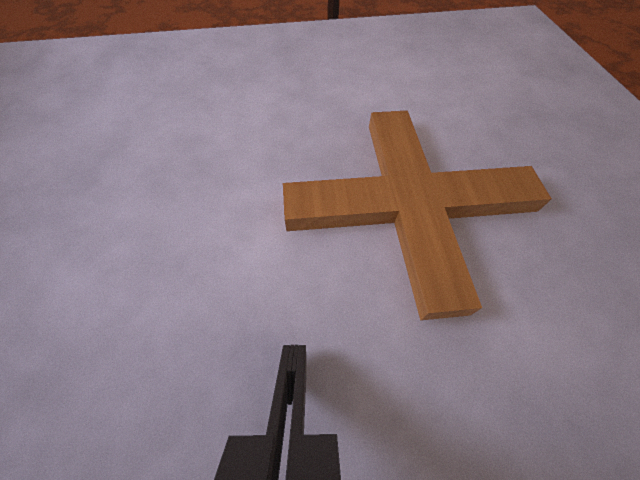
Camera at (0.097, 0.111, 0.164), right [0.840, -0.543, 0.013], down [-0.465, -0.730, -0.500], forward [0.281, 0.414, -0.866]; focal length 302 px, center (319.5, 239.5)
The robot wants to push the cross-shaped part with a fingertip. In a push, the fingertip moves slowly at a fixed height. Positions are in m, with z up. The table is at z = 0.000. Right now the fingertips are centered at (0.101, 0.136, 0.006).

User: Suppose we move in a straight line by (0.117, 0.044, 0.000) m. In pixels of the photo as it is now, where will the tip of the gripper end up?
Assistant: (414, 197)

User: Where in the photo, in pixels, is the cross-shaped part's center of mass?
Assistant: (412, 197)

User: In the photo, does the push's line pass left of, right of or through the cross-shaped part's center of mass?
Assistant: Through it

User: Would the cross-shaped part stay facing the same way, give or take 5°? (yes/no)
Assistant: yes

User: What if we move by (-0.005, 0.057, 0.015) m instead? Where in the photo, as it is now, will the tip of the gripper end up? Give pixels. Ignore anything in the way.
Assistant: (228, 262)

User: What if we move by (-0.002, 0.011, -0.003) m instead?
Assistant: (280, 343)

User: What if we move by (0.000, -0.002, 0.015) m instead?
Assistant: (295, 359)
